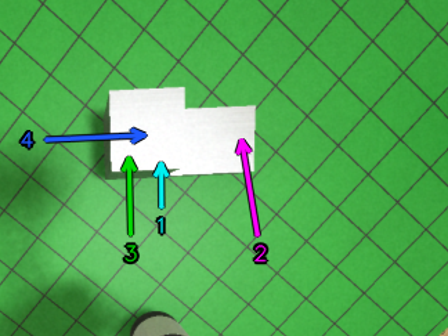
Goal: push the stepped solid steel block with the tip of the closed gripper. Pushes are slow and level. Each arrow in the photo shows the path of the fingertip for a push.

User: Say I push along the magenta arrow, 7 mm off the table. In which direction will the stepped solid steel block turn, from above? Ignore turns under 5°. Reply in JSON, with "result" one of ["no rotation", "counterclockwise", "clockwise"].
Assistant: {"result": "counterclockwise"}
